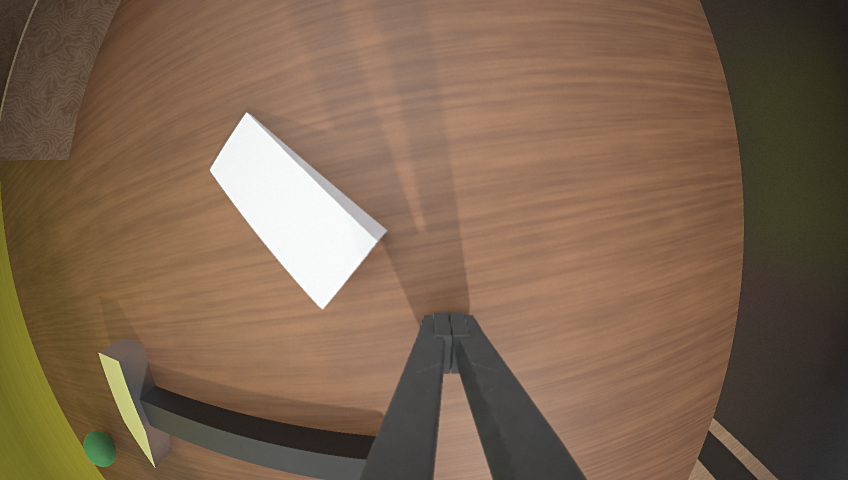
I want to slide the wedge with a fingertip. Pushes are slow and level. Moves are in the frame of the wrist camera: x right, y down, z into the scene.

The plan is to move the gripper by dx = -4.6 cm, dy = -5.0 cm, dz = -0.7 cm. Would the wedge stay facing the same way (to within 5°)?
No
